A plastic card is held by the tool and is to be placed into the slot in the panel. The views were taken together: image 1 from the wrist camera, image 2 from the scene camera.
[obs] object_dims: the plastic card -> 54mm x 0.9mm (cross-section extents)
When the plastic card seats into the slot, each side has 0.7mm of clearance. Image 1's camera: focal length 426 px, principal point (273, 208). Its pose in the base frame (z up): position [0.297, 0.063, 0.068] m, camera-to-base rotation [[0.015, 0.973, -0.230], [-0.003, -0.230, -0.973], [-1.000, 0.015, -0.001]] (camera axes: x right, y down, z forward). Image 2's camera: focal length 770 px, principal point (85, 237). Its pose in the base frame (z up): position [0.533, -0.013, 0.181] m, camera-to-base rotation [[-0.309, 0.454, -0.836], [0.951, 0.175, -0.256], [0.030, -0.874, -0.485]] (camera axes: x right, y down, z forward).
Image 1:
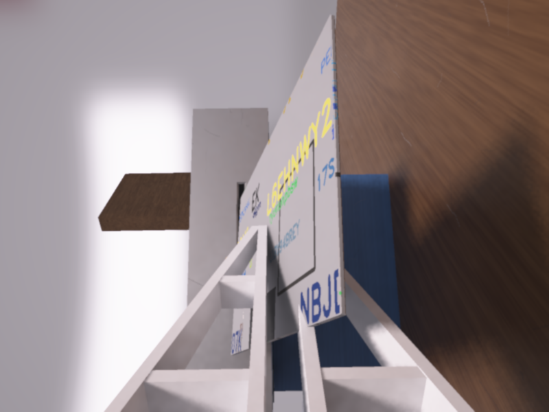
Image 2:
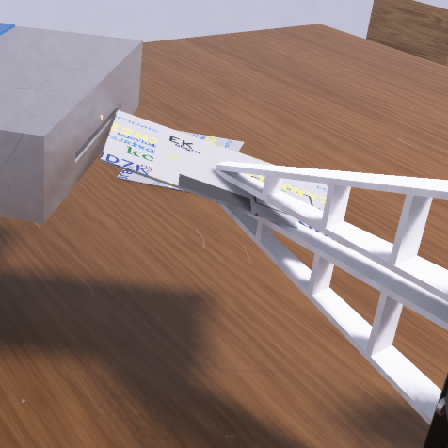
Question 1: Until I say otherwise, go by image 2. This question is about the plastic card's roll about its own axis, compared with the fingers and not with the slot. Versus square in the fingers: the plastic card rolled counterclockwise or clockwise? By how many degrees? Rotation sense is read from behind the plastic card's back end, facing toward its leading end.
2° clockwise
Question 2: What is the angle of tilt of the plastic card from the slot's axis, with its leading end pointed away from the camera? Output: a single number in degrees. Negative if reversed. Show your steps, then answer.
If it were straight, the plastic card would be seen about 76° from end-on
It's seen about 90° from end-on
Its back end leans 90 - 76 = 14° away from the camera, so its leading end points towards the camera
Answer: -14
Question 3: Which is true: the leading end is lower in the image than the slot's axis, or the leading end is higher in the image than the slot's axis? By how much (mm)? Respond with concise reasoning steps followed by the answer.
Leading end at (109, 133), slot at (100, 129)
Gap along the axis ≈ 4.7 mm
Pushed straight in, it lands at (96, 131)
Its miss has a component of 2.3 px down in the image
Scale that way ≈ 2.8 px/mm
Offset = 2.3 / 2.8 = 0.8 mm
Answer: 0.8 mm lower
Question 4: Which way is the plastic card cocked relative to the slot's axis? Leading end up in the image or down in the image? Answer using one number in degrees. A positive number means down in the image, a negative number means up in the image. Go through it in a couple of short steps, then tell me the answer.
Leading end at (109, 133)
50 mm back along its center line: (241, 179)
If it were straight, that would be at (250, 153)
The difference has a component of 27.2 px down in the image
At about 2.89 px/mm, that's 27.2 / 2.89 = 9.4 mm
Its back end leans asin(9.4 / 50) = 11° that way, so its leading end points up in the image
Answer: -11
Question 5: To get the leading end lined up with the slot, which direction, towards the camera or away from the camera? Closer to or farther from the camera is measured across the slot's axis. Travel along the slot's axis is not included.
Away
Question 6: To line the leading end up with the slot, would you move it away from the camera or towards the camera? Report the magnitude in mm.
4.6 mm away
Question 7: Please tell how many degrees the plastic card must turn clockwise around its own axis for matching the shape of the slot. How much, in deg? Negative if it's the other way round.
-4
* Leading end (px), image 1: (237, 271)
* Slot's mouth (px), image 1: (241, 259)
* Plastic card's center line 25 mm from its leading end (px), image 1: (253, 250)
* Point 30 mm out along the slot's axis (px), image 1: (233, 247)
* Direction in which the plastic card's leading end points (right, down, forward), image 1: [-0.26, 0.37, 0.89]
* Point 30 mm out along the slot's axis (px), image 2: (181, 141)
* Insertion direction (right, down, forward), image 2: [-0.95, -0.18, 0.26]
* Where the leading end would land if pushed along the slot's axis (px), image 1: (238, 272)
